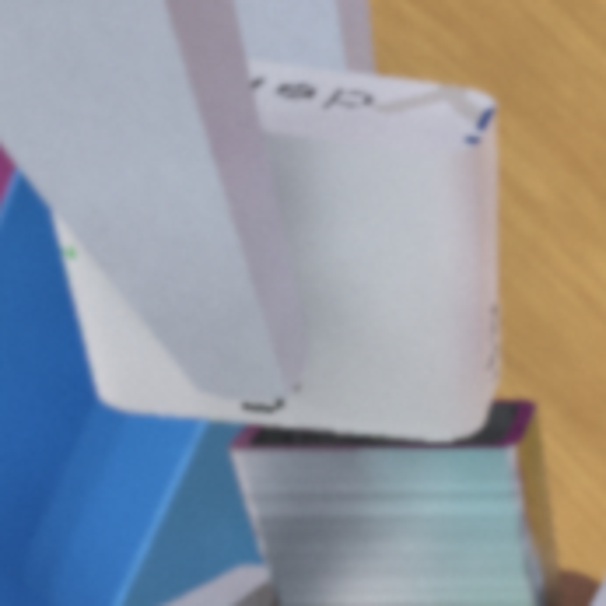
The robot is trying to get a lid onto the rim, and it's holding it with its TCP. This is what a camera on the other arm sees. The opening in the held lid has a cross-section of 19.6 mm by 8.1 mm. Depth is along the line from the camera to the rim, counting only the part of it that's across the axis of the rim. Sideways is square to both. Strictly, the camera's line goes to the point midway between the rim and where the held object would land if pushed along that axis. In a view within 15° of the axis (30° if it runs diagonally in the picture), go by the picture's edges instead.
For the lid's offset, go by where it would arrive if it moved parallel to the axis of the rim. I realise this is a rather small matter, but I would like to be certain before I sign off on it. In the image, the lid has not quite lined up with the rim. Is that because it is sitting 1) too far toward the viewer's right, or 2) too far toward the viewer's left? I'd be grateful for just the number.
2

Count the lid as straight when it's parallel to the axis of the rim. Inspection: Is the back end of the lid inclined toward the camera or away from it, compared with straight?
The back end is inclined 9° toward the camera.

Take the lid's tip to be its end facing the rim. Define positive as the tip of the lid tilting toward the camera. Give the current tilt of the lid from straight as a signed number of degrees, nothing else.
-9

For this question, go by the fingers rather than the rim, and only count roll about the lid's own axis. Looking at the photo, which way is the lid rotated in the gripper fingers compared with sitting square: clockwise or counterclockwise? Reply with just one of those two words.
counterclockwise

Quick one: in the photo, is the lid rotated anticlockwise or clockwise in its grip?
It's rotated anticlockwise in its grip.

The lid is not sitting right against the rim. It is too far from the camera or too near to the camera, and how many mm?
Too near to the camera, by 2.2 mm.

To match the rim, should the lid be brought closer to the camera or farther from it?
Farther

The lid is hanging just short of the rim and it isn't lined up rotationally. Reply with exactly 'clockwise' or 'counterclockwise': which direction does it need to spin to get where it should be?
clockwise

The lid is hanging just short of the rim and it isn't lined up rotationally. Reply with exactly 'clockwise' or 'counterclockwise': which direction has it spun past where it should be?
counterclockwise

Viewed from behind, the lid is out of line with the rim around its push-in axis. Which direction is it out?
Counterclockwise

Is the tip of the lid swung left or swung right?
It's swung left.

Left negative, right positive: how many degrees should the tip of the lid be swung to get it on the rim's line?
6°
